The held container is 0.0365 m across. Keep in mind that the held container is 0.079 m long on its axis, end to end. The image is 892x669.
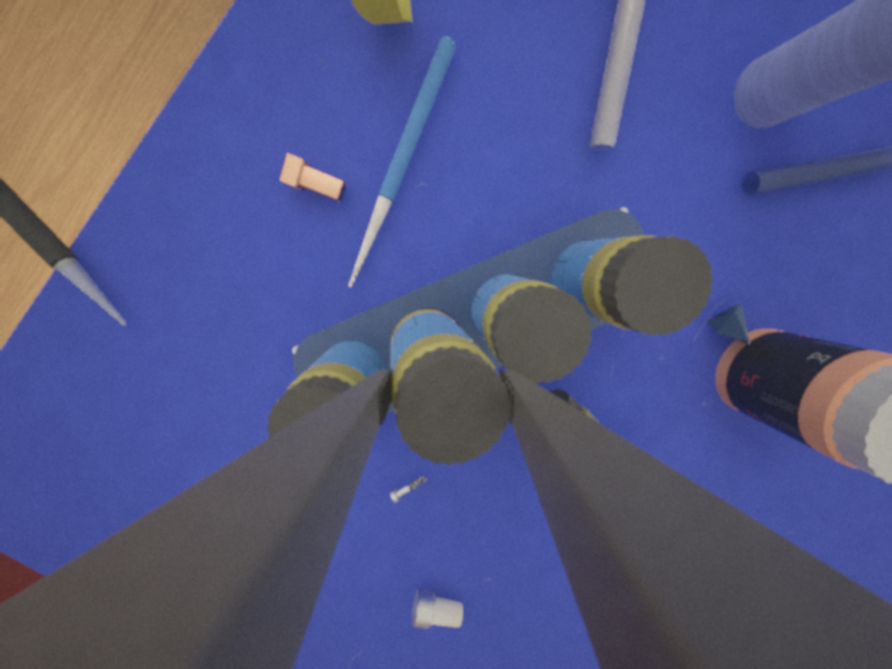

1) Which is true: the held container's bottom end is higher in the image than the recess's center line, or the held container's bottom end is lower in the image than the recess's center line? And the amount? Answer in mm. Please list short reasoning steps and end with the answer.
Leading end at (426, 344), recess at (428, 343)
Gap along the axis ≈ 6.7 mm
Pushed straight in, it lands at (427, 341)
Its miss has a component of 2.2 px toward the top of the picture
Scale that way ≈ 1.83 px/mm
Offset = 2.2 / 1.83 = 1.2 mm
Final answer: Higher, 1.2 mm
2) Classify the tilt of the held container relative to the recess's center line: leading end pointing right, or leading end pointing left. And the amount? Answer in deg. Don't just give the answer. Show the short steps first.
Leading end at (426, 344)
50 mm back along its center line: (440, 378)
If it were straight, that would be at (425, 377)
The difference has a component of 15.9 px right
At about 2.68 px/mm, that's 15.9 / 2.68 = 5.9 mm
Its tail end leans asin(5.9 / 50) = 7° that way, so its leading end points left
Final answer: Left, 7 deg
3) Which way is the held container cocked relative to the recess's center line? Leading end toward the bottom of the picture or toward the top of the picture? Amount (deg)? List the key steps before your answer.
Leading end at (426, 344)
50 mm back along its center line: (440, 378)
If it were straight, that would be at (425, 377)
The difference has a component of 2.4 px toward the bottom of the picture
At about 2.54 px/mm, that's 2.4 / 2.54 = 0.9 mm
Its tail end leans asin(0.9 / 50) = 1° that way, so its leading end points toward the top of the picture
Final answer: Up, 1 deg
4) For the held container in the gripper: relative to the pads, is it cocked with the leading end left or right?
Left
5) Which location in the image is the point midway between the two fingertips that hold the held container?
(446, 382)
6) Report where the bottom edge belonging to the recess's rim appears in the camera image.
(429, 376)
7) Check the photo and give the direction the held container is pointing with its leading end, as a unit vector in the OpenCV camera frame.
[-0.16, -0.23, 0.96]
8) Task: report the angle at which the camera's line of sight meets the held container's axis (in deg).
16 deg
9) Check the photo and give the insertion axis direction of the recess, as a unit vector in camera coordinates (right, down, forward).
[-0.04, -0.22, 0.98]
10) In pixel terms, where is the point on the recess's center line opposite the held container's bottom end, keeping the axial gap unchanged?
(428, 346)
